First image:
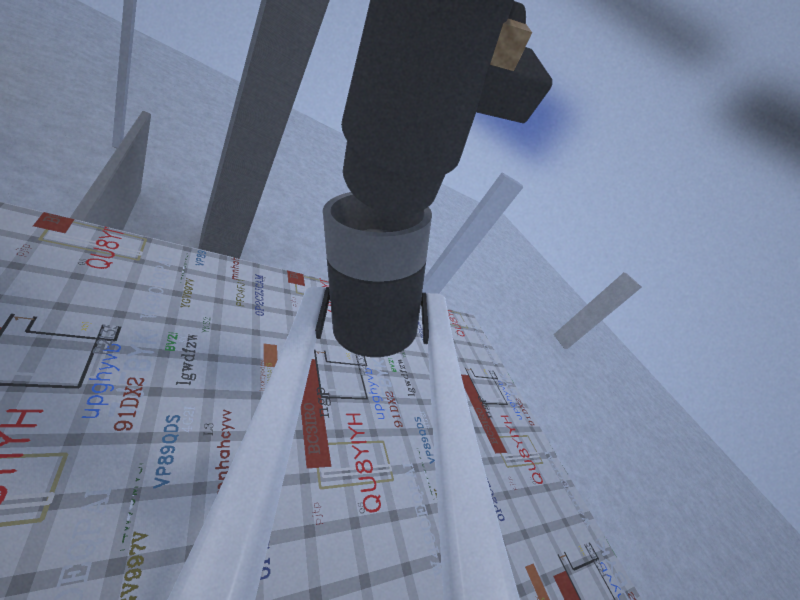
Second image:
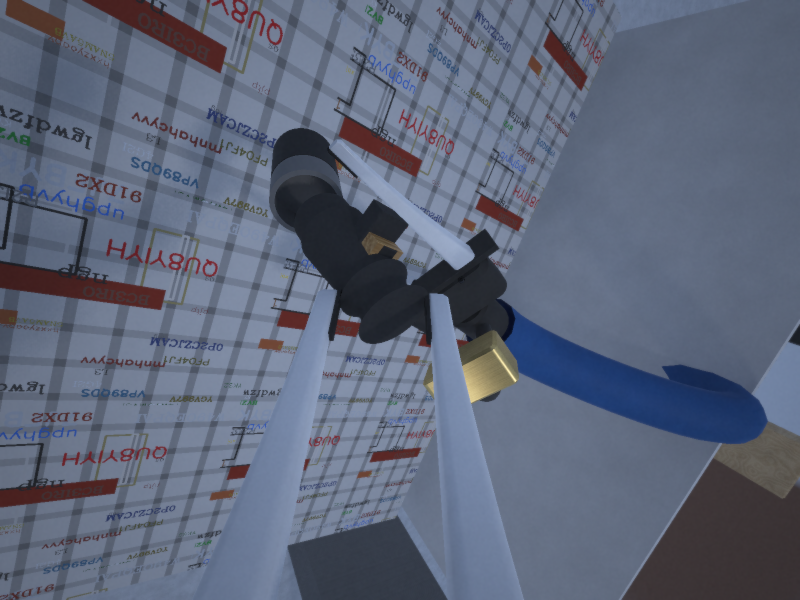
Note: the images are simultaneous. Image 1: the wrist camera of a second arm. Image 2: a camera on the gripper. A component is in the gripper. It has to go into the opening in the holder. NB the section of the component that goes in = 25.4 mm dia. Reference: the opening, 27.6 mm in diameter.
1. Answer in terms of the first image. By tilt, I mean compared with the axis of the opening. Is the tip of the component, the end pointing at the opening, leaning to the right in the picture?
No
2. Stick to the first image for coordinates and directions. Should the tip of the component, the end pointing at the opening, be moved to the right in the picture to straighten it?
Yes
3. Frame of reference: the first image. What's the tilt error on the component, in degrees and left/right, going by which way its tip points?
11.2° left
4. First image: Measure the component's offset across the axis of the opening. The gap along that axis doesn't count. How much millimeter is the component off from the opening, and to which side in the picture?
3.1 mm to the right
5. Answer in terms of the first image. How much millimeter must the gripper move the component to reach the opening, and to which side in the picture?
3.1 mm to the left
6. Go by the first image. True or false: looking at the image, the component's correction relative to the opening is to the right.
False
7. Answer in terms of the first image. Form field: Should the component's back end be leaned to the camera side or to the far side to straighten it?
The back end should be leaned 17.1° to the far side.
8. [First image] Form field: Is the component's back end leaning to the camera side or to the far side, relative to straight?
The back end leans 17.1° to the camera side.
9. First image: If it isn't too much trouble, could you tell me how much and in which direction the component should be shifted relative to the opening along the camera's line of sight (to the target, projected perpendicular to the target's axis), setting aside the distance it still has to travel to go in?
4.7 mm away from the camera
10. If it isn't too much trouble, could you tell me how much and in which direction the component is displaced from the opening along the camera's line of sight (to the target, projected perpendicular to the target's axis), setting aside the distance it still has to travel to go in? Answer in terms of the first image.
4.7 mm toward the camera
